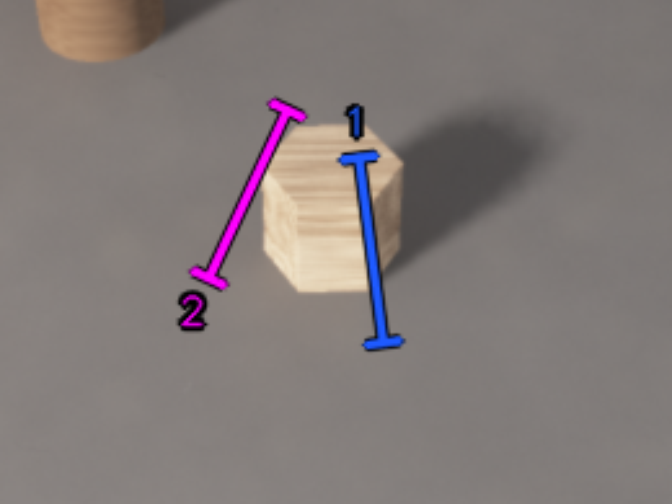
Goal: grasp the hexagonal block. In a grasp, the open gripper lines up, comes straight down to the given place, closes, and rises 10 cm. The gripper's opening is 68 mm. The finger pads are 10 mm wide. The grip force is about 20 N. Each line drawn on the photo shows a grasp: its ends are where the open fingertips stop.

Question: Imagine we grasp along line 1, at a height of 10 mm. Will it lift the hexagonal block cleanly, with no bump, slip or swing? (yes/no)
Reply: yes
